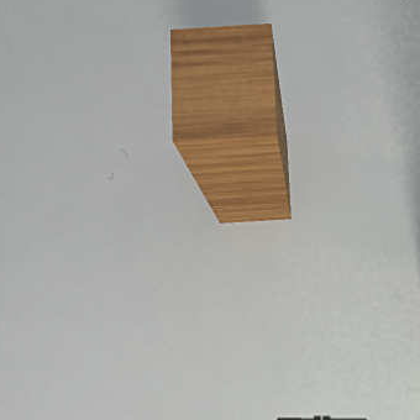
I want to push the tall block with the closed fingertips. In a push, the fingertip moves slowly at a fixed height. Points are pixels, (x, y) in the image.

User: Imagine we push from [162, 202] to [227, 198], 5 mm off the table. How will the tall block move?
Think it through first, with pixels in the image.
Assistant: In the image, it goes mostly right.
The center of mass is at [241, 140]. Projected to the push's height, it's at [252, 178].
The push's line passes below the center of mass.
Pushing right, below the center of mass, turns it counterclockwise.
Answer: It slides, and turns counterclockwise by about 30° (seen from above).
